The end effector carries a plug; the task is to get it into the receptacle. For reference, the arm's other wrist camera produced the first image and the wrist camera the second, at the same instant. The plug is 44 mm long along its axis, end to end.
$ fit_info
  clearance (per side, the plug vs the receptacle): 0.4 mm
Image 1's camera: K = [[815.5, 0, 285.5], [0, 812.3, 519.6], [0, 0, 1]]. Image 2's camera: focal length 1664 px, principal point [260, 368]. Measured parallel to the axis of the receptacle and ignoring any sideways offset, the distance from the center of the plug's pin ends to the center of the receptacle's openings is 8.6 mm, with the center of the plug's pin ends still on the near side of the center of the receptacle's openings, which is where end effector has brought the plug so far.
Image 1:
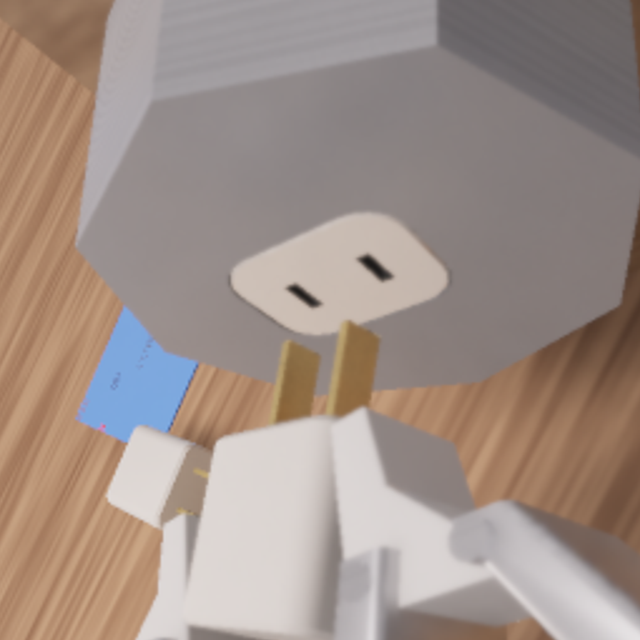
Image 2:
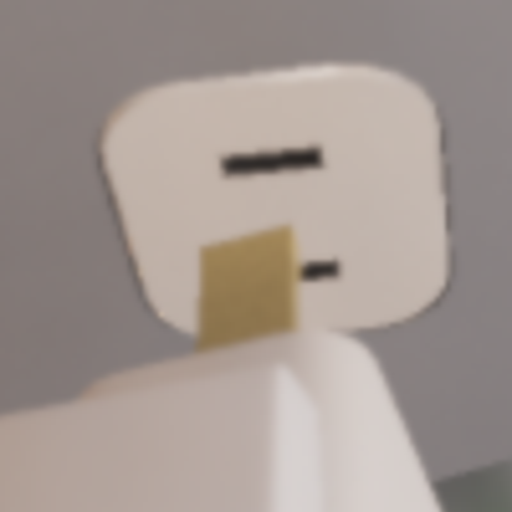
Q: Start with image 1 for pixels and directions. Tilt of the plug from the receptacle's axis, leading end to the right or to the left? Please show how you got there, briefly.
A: Leading end at [330, 337]
30 mm back along its center line: [296, 538]
If it were straight, that would be at [324, 536]
The difference has a component of 27.9 px to the left
At about 7.36 px/mm, that's 27.9 / 7.36 = 3.8 mm
Its tail end leans asin(3.8 / 30) = 7° that way, so its leading end points to the right
So: right

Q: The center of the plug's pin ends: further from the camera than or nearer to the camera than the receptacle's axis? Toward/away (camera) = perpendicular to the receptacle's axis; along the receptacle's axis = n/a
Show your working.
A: Image 1: leading end at [330, 337], receptacle at [338, 282]
Image 2: leading end at [280, 304], receptacle at [283, 220]
Let g be the gap along the axis, d the offset away from image 1's camera, and s the offset to the right in image 1
s ≈ -0.9 mm
In image 1 it looks 7.7 mm out along the axis: 0.83 g + 0.55 d = 7.7
In image 2 it looks -0.4 mm across the axis (right is positive): -0.86 d - 0.51 s = -0.4
Solving: g = 8.6 mm, d = 1.0 mm
So: further

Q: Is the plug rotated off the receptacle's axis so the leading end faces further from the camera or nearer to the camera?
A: nearer

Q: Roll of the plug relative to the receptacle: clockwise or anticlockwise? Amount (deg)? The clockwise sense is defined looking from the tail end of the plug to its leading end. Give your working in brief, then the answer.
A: Across its leading end, its midline runs from [314, 329] to [346, 345]
Matched to the receptacle, that would run from [317, 328] to [343, 346]
So it's rolled about 12° anticlockwise
So: 12° anticlockwise

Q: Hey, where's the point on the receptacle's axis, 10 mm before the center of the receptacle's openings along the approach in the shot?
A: [337, 343]

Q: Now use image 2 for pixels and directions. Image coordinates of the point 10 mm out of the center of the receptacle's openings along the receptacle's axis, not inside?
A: [286, 332]

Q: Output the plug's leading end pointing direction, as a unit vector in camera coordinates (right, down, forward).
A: [0.01, -0.72, 0.69]

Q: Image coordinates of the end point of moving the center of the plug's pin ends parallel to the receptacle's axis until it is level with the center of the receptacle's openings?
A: [277, 208]

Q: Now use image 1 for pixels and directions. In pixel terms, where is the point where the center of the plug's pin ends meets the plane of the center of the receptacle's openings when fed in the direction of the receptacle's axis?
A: [332, 286]

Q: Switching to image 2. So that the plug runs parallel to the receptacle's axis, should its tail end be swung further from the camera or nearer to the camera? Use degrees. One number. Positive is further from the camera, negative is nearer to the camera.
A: 9
